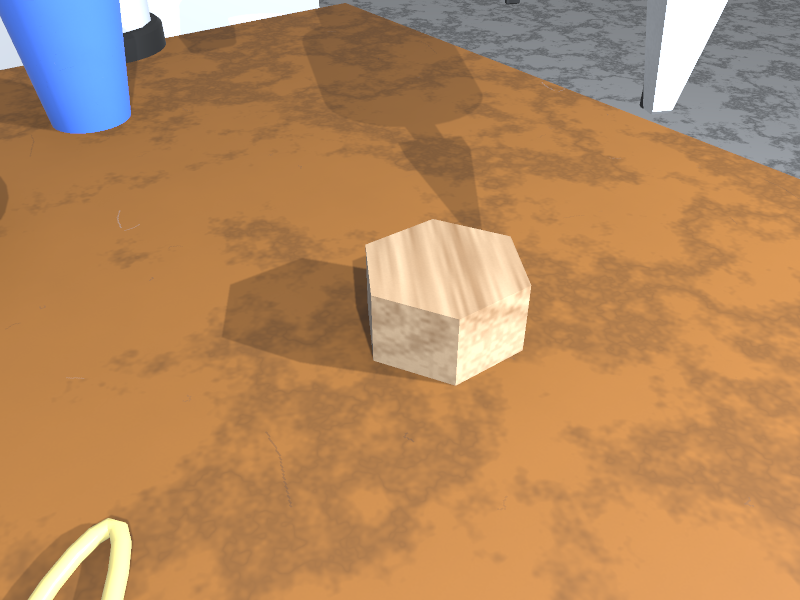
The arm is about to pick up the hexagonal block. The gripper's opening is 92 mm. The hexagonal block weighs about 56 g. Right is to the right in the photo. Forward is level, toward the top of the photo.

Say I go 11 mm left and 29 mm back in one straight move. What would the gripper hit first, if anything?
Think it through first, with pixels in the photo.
Path of the gripper's tip: (568, 46) to (547, 82)
Height above the table: 118 mm to 118 mm
Nothing is in the way.
Answer: Nothing
